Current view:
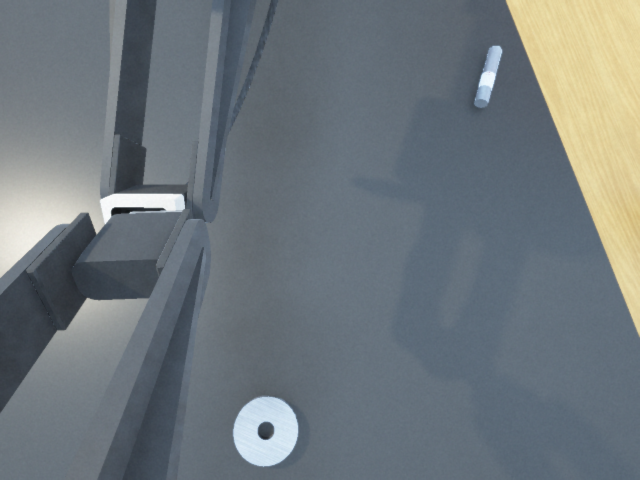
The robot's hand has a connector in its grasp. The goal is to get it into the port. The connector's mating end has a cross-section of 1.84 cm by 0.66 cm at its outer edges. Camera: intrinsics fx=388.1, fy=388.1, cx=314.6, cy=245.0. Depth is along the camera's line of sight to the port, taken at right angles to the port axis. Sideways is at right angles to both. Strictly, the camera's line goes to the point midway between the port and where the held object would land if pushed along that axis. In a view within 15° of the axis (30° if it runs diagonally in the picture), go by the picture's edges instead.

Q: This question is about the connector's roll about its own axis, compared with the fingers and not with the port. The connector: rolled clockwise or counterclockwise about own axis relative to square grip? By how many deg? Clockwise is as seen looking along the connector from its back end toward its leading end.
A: 0°
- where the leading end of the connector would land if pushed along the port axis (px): (163, 217)
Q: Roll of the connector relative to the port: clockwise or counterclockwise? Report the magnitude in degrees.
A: 0°
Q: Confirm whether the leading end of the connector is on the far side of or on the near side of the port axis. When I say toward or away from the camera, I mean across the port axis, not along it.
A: near side
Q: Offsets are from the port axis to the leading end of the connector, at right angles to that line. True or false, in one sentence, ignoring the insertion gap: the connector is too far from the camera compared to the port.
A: False, it is not too far from the camera.
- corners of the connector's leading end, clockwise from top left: (127, 211), (187, 209), (191, 228), (133, 230)
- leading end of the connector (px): (160, 219)
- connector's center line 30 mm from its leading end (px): (125, 279)
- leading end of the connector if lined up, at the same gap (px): (136, 220)
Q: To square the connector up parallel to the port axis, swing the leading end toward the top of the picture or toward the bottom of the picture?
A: down
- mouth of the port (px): (140, 218)
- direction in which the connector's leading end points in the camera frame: [-0.05, -0.55, 0.84]
